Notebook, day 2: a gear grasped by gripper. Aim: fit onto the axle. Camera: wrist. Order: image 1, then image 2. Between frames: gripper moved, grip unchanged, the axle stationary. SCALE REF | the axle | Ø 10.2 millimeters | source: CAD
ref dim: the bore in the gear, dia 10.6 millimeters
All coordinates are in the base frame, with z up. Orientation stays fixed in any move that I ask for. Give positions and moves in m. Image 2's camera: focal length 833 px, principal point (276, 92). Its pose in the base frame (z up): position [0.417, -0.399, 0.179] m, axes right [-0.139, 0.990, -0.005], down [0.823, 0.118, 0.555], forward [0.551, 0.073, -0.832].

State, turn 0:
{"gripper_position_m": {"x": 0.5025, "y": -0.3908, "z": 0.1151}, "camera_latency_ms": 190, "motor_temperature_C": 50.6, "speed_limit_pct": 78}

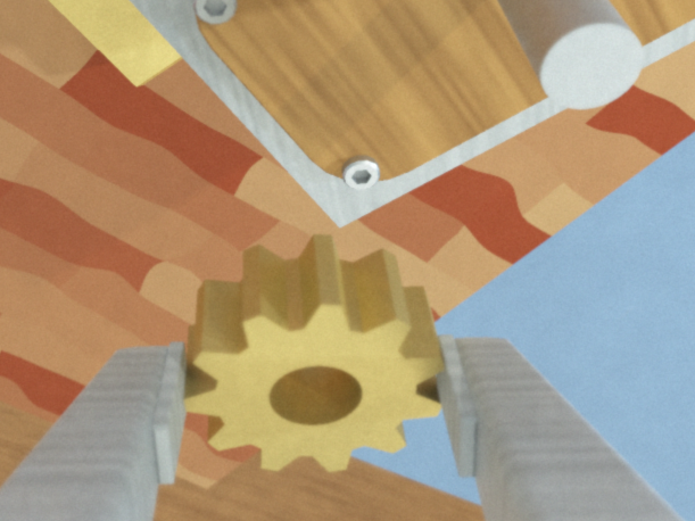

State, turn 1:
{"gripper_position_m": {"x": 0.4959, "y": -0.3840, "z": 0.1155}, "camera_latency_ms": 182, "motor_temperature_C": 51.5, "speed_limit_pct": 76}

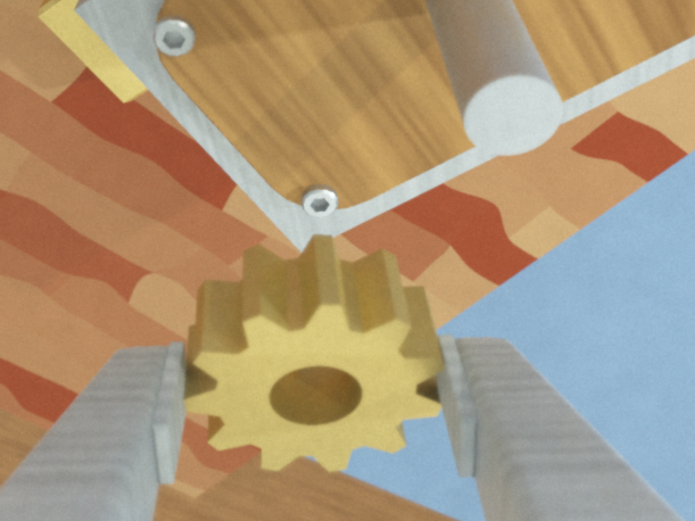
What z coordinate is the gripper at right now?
0.1155 m
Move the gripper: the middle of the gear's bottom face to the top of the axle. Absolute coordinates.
{"x": 0.4632, "y": -0.3677, "z": 0.1139}
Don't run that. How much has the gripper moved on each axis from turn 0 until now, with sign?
{"x": -0.0066, "y": 0.0068, "z": 0.0004}
